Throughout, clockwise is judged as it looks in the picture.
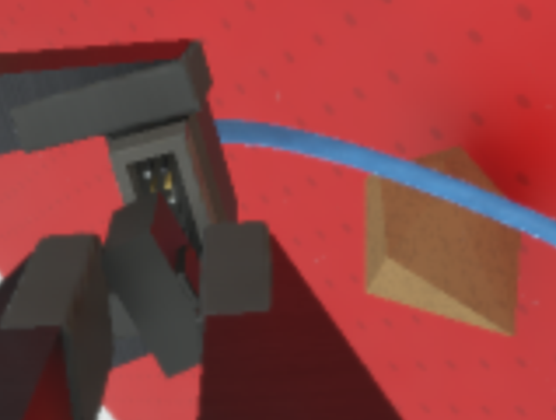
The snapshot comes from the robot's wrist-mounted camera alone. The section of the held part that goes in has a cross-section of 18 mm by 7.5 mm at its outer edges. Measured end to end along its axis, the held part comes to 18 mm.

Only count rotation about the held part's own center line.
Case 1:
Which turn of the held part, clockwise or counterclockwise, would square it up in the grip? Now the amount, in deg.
Clockwise, 23 deg
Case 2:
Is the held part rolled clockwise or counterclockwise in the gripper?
Counterclockwise
